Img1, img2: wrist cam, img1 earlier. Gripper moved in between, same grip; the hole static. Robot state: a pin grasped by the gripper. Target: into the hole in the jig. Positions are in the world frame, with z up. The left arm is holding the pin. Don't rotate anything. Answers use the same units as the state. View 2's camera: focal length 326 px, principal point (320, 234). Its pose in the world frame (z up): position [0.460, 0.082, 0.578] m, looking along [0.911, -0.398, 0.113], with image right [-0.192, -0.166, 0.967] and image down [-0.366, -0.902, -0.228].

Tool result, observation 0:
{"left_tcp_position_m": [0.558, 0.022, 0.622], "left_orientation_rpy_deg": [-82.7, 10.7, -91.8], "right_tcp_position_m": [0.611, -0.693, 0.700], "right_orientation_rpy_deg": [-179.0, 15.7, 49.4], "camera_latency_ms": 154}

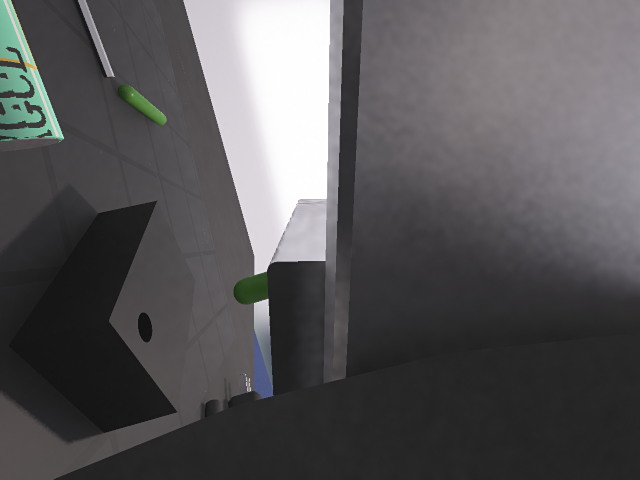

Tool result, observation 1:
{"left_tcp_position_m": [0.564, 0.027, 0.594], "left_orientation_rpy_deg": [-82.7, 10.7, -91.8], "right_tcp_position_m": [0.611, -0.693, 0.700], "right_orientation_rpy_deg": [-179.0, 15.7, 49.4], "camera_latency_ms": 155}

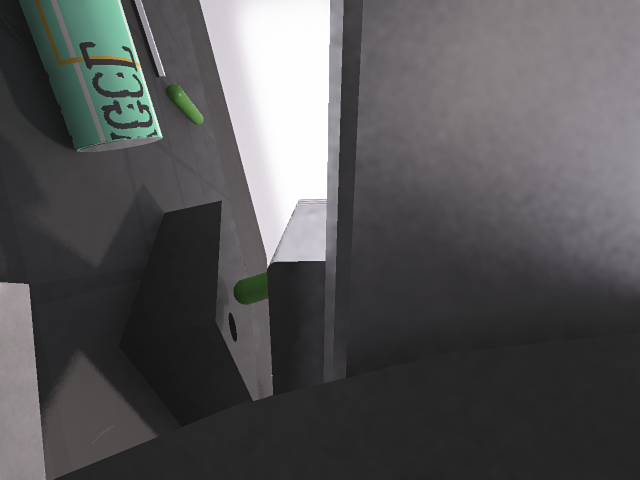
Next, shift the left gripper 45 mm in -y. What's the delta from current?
[0.000, -0.045, 0.000]

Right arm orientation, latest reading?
[-179.0, 15.7, 49.4]
